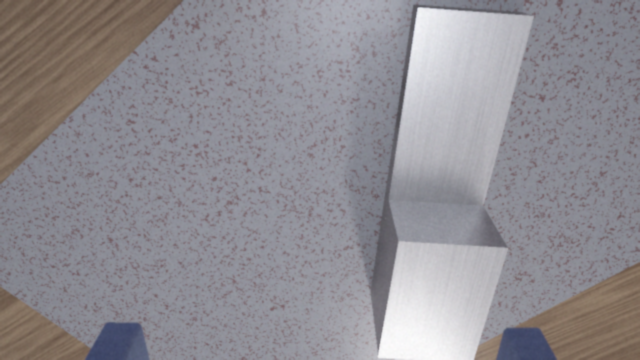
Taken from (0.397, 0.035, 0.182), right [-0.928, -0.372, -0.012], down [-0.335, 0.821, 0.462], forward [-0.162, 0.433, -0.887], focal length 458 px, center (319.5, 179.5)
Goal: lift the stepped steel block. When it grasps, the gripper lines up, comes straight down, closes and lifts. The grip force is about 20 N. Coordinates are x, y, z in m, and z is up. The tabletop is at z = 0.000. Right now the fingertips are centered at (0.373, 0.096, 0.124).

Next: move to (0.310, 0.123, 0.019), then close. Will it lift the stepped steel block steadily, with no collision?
Yes

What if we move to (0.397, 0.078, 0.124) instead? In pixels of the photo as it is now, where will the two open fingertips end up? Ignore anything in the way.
(22, 230) and (426, 234)

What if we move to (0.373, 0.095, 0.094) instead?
(192, 249) and (455, 252)

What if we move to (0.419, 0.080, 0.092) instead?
(0, 119) and (295, 122)

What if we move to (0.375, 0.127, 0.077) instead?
(174, 294) and (383, 296)

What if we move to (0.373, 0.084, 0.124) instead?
(163, 305) and (533, 310)
